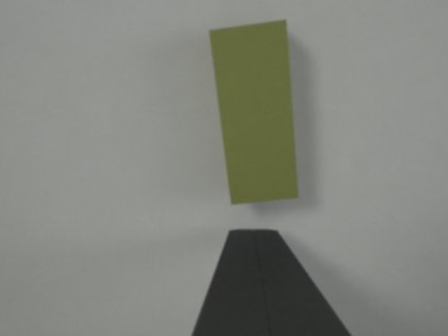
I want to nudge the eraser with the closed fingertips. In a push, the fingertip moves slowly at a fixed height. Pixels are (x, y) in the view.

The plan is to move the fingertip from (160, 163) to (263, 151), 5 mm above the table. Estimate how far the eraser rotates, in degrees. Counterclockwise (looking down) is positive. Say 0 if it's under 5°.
37
